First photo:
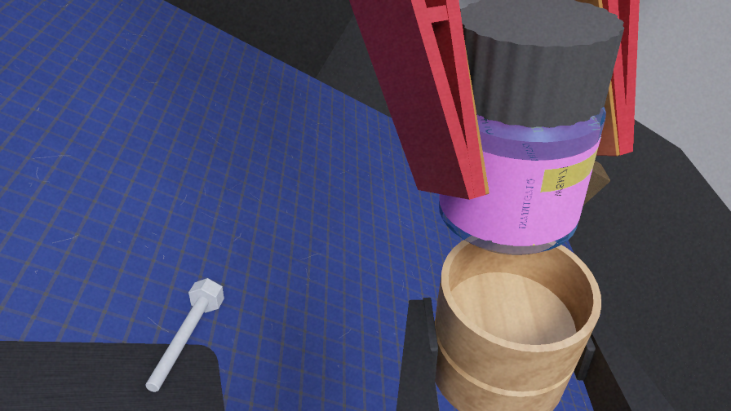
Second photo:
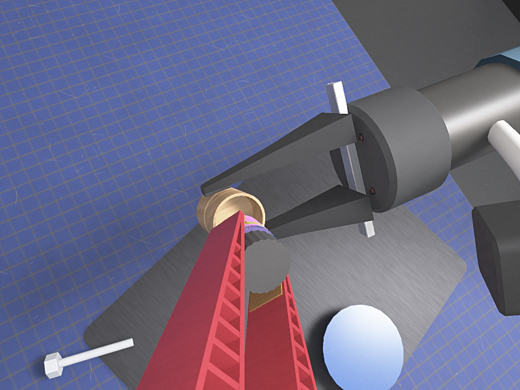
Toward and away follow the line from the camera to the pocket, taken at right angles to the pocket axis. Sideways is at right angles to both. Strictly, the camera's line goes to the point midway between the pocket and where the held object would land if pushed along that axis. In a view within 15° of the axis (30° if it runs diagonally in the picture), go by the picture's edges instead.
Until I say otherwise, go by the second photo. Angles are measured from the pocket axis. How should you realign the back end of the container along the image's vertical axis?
Tilt it up
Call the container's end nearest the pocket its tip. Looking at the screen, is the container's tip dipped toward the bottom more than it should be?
No
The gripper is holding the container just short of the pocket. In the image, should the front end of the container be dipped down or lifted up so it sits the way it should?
down
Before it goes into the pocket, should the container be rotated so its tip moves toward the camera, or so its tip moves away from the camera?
It should be rotated so its tip moves toward the camera.
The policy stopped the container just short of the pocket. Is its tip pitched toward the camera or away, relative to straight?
Its tip is pitched away from the camera.
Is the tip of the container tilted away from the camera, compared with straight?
Yes
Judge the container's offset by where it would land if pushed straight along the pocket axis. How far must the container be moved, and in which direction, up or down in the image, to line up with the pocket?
7.9 mm up
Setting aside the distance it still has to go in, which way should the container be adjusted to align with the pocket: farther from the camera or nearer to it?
Farther
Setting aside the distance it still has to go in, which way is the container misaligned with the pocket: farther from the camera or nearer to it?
Nearer
